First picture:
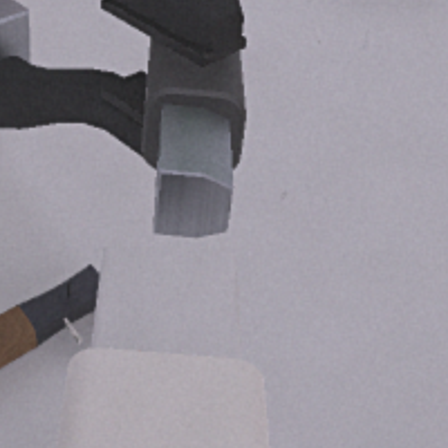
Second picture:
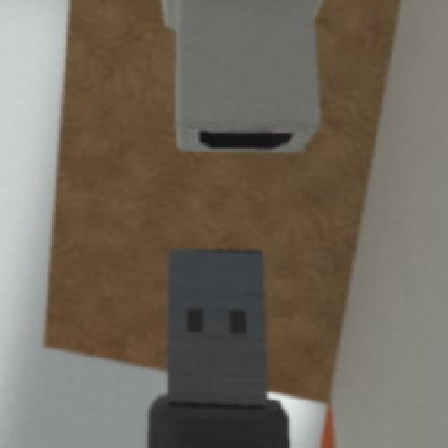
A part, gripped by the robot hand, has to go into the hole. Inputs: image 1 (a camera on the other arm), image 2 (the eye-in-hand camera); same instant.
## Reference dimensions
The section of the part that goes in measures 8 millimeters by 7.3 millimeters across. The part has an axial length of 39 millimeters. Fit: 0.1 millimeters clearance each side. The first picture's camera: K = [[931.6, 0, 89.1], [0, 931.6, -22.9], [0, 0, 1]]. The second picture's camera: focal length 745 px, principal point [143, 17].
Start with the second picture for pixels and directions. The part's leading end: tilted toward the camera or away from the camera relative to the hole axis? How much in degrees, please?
Away, 0.1°

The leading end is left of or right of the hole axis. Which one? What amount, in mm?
Left, 2.6 mm

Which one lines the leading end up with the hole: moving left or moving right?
Right

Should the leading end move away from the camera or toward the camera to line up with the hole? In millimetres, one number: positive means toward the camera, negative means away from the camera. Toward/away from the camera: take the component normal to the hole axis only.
+2.1
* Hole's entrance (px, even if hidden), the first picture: [167, 298]
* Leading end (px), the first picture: [193, 207]
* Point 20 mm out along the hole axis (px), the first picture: [172, 162]
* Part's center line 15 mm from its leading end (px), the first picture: [193, 120]
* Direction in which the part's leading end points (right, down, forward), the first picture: [-0.10, 0.43, -0.90]
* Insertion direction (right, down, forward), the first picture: [-0.10, 0.43, -0.90]
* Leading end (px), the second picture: [216, 252]
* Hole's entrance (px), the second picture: [243, 140]
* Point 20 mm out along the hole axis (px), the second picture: [248, 382]
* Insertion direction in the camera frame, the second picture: [0.03, -0.93, 0.36]
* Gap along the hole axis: 9.7 mm
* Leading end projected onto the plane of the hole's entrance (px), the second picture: [215, 144]
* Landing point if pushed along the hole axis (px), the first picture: [192, 278]
